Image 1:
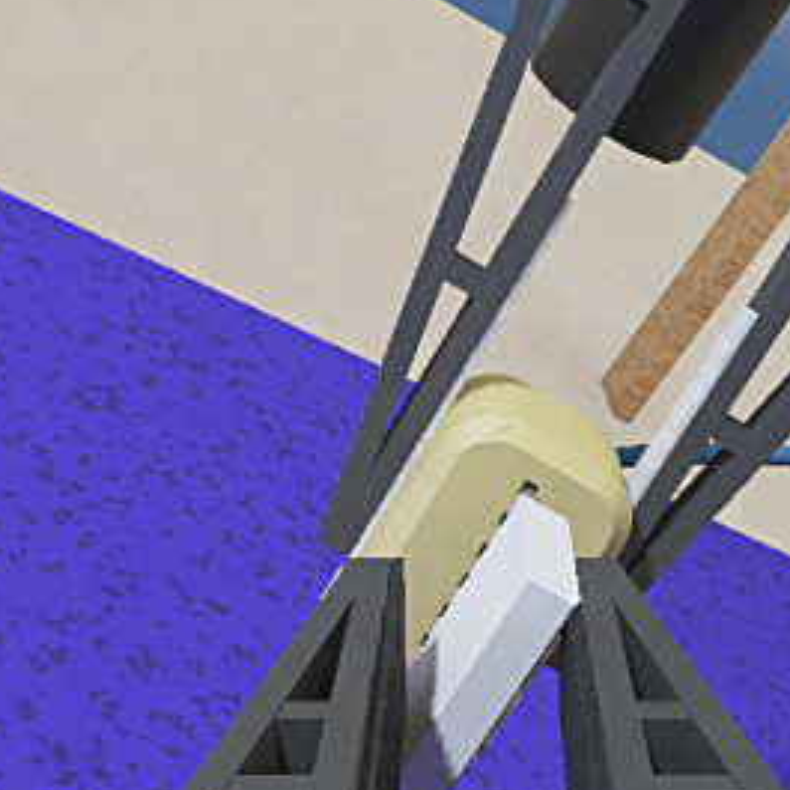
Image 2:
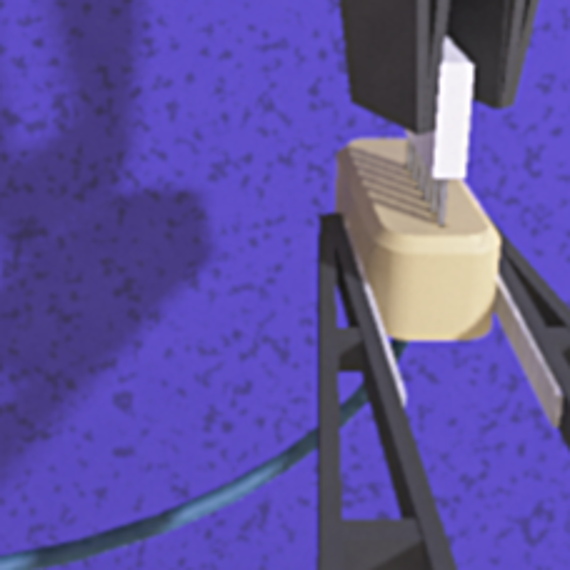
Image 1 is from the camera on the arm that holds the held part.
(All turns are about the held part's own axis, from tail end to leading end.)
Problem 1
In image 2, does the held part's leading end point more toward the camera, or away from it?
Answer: Away
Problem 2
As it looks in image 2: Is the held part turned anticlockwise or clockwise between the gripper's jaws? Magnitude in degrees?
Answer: Clockwise, 31.2°
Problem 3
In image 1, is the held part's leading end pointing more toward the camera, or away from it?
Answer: Away
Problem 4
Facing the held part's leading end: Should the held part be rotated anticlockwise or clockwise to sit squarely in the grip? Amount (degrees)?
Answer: Clockwise, 31.2°
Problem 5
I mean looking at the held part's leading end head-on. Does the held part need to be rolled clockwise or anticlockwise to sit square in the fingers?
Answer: Clockwise
